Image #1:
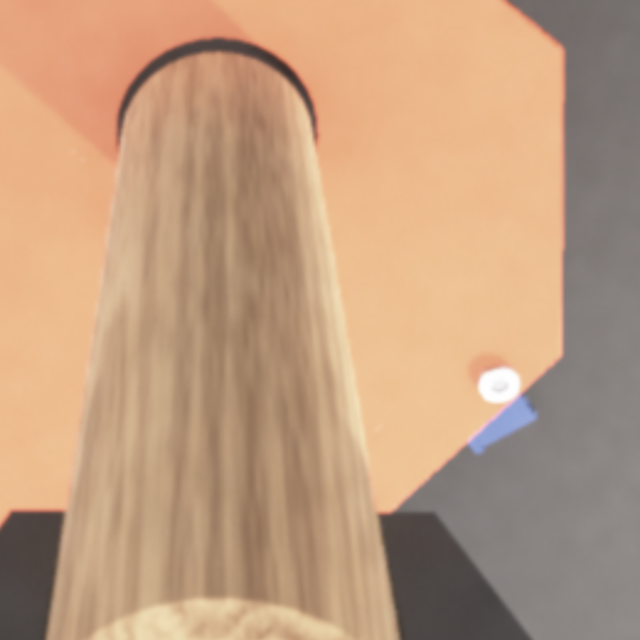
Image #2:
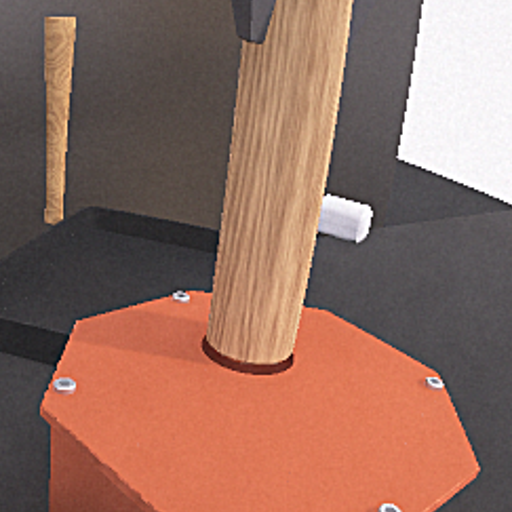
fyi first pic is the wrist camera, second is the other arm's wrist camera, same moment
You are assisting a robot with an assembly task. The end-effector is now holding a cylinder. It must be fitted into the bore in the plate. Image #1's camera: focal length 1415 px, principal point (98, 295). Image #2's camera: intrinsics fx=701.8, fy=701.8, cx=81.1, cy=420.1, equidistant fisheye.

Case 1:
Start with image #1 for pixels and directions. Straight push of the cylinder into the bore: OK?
Yes. It's lined up and straight, so guide it straight in.
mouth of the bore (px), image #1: (216, 135)
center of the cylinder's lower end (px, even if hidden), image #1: (216, 138)
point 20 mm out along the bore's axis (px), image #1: (216, 187)
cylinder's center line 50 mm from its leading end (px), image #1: (217, 291)
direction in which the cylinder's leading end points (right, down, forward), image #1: [0.07, -0.47, 0.88]
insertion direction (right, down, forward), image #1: [0.07, -0.47, 0.88]
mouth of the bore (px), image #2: (248, 350)
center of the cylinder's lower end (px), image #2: (248, 346)
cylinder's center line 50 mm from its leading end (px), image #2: (273, 199)
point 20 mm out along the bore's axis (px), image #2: (257, 294)
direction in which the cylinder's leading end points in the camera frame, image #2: [-0.04, 0.82, 0.58]
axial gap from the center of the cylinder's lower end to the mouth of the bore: 1.5 mm
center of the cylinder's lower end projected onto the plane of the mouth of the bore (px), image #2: (248, 350)
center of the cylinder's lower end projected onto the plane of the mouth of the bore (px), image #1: (216, 135)
